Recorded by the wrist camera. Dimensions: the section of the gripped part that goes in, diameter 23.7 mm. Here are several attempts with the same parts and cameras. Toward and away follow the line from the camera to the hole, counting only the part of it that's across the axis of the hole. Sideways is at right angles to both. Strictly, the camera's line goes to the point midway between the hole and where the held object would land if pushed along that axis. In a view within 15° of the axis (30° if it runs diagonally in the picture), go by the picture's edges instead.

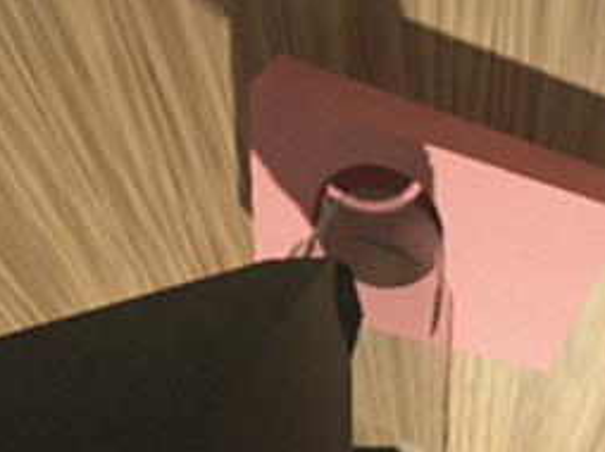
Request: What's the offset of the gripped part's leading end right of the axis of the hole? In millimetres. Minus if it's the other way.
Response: 1.4

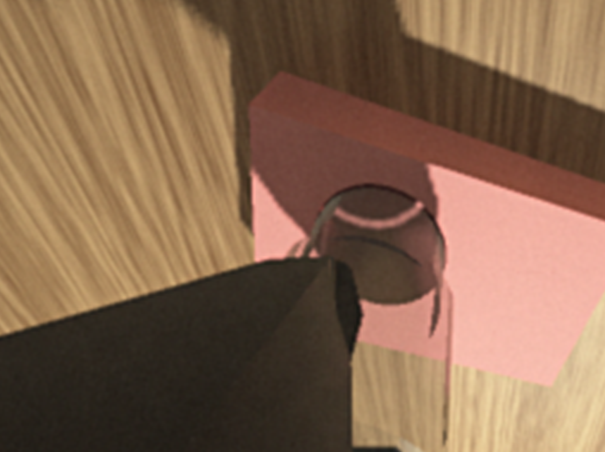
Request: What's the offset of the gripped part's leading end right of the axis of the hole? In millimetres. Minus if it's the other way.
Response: 0.0

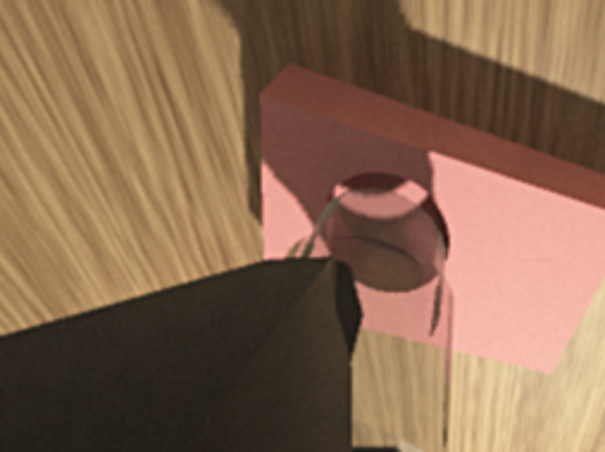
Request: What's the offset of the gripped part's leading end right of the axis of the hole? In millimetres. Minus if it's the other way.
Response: -0.3

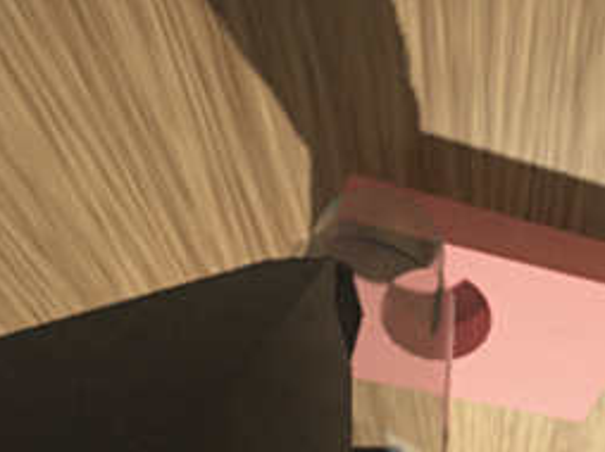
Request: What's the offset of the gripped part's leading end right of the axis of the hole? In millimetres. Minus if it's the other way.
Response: -12.8

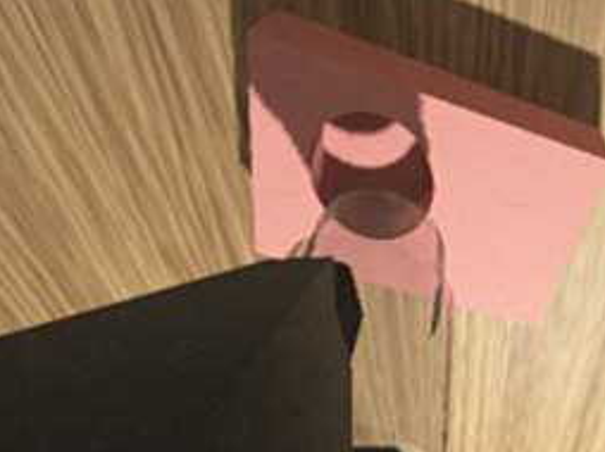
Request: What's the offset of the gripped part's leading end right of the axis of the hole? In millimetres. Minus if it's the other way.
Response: 5.3

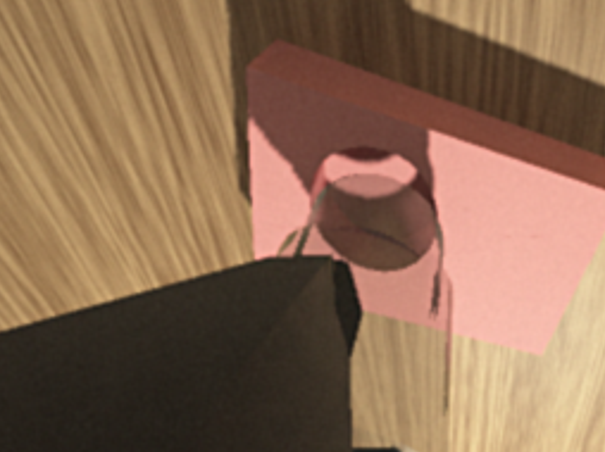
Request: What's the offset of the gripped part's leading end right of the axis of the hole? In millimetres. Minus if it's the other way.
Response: 1.8
